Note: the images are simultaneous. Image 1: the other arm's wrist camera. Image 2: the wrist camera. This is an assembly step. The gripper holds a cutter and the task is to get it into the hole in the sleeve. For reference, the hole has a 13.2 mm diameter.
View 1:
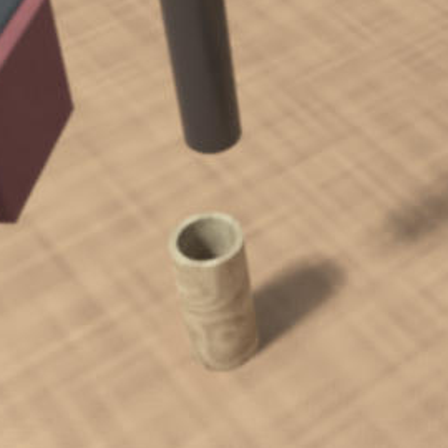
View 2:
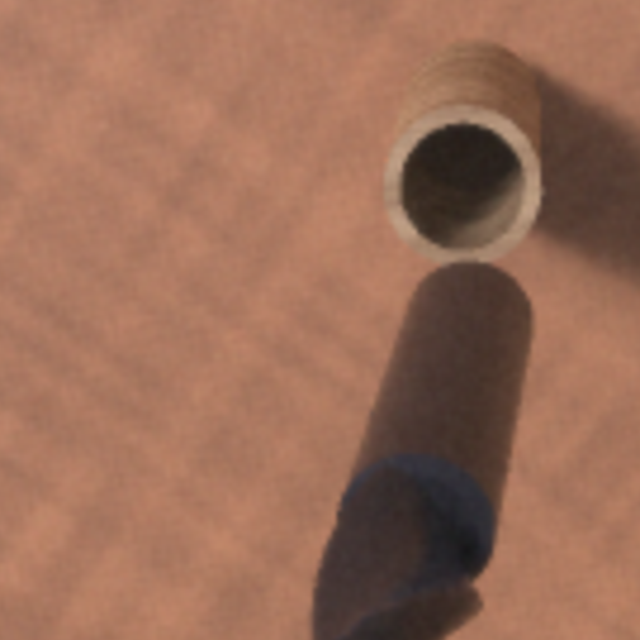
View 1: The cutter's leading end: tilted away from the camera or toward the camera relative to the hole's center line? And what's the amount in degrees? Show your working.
If it were straight, the cutter would be seen about 48° from end-on
It's seen about 44° from end-on
Its back end leans 48 - 44 = 4° toward the camera, so its leading end points away from the camera
=> away, 4°
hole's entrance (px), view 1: (206, 239)
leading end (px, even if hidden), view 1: (213, 137)
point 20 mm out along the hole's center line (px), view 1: (194, 175)
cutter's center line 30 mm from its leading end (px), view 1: (196, 28)
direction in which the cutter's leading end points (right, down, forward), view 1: [-0.04, 0.73, 0.68]
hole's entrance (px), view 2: (462, 187)
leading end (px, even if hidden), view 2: (470, 320)
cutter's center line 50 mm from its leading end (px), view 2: (412, 544)
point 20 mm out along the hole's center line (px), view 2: (456, 237)
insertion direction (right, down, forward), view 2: [0.08, -0.49, 0.87]
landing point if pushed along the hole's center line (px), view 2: (478, 234)
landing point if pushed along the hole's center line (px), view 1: (229, 237)
